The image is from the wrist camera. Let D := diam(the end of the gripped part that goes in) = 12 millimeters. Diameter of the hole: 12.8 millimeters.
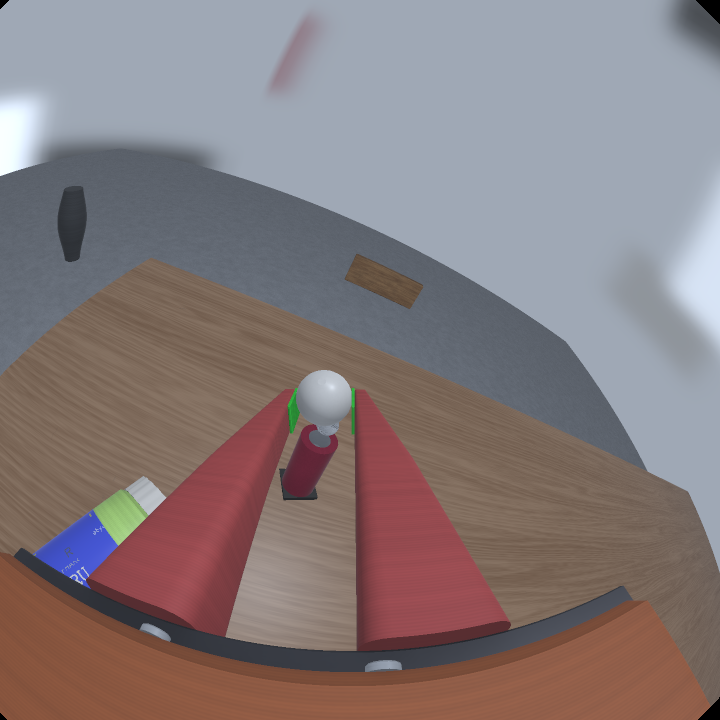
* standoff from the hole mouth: 13.9 mm
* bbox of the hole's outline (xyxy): [308, 430, 330, 447]
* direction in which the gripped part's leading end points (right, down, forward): [0.00, 0.64, 0.76]
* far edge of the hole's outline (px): (323, 431)
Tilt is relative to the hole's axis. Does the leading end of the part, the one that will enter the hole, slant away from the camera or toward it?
away
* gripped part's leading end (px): (328, 426)
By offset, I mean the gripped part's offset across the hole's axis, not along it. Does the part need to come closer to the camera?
No.
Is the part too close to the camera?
Yes.
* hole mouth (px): (319, 438)
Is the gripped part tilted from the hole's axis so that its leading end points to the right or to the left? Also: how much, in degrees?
right, 16°
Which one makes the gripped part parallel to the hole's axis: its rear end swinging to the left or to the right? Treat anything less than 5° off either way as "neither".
right
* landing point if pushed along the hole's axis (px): (319, 442)
